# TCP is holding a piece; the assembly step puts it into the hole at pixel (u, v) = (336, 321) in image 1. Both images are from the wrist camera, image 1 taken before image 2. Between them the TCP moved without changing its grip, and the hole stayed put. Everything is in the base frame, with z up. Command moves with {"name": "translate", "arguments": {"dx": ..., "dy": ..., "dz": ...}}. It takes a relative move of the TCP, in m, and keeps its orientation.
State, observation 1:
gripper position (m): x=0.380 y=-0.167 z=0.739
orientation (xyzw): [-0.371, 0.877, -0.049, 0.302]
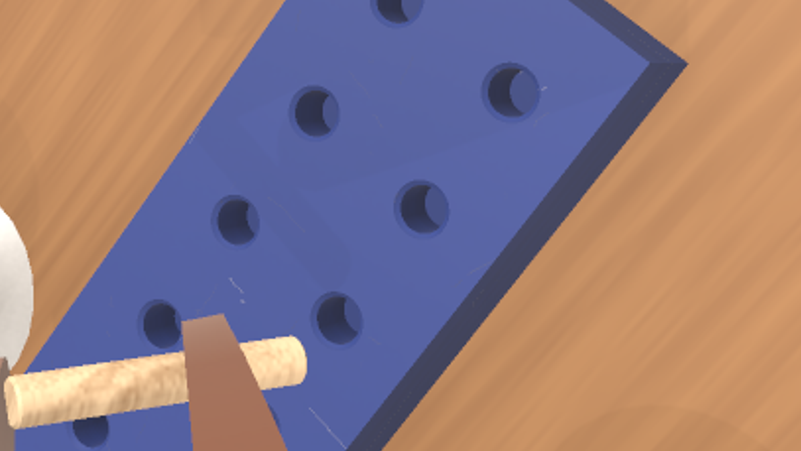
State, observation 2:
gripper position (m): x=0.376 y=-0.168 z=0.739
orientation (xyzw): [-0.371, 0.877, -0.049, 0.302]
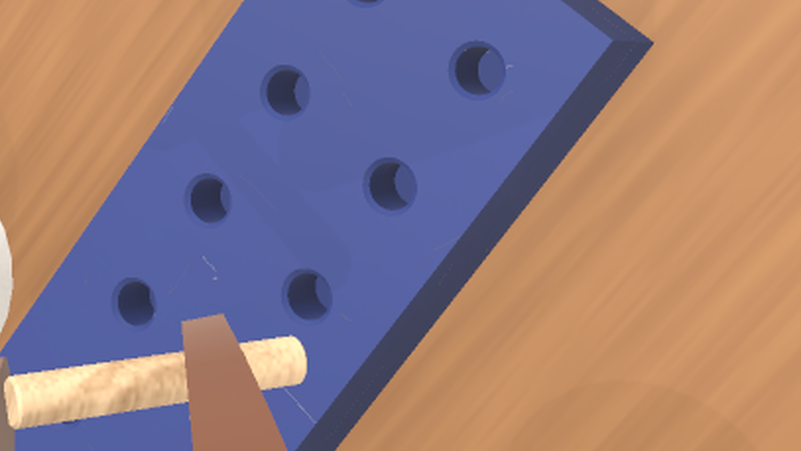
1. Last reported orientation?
[-0.371, 0.877, -0.049, 0.302]
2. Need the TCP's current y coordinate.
-0.168
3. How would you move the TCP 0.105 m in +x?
{"name": "translate", "arguments": {"dx": 0.105, "dy": 0.000, "dz": 0.000}}
